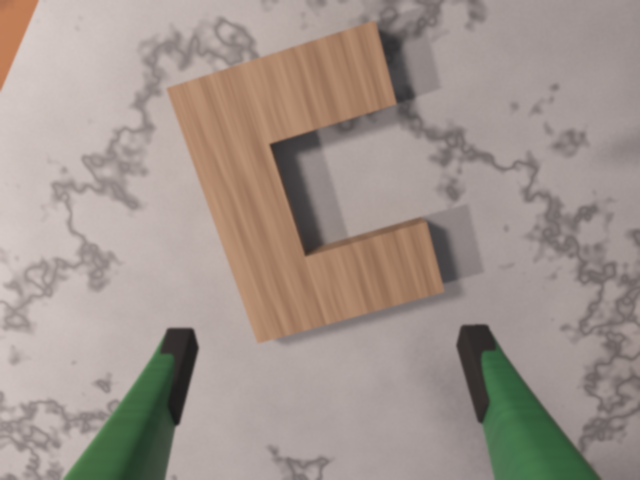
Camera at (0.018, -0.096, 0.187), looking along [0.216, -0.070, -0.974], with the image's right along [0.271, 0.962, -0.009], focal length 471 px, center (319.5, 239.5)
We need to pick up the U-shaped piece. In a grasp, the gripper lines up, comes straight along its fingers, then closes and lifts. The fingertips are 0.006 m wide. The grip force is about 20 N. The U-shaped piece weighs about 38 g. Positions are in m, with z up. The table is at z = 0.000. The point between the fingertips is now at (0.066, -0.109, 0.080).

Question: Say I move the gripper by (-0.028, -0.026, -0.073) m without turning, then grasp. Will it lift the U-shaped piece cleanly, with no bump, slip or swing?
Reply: Yes
